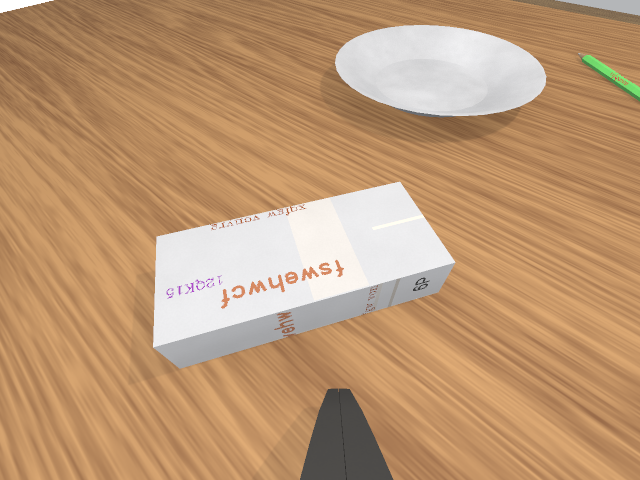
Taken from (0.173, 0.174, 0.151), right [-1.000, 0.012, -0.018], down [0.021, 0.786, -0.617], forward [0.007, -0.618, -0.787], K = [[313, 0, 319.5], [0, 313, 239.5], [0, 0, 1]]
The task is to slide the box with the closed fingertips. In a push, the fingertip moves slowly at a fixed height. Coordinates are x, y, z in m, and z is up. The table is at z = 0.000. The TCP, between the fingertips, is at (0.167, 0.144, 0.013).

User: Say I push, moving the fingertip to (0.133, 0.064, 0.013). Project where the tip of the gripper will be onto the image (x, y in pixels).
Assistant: (393, 235)

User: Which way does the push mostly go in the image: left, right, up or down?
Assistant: up

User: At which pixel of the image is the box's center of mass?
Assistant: (301, 265)

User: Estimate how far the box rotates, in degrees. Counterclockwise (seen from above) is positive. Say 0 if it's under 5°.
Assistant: 25
